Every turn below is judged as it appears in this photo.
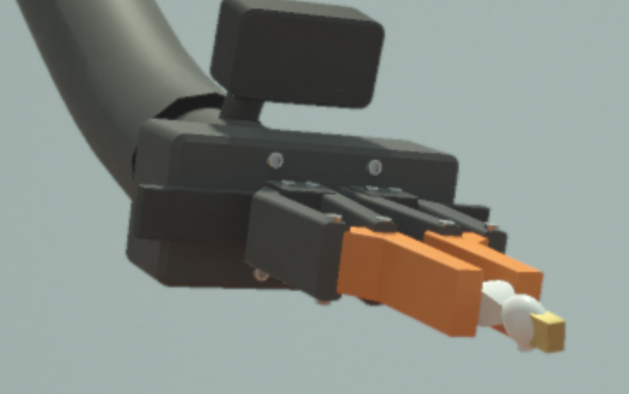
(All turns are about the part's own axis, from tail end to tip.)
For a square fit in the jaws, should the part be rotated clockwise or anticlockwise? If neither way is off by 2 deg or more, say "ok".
Clockwise
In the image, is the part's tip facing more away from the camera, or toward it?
Toward
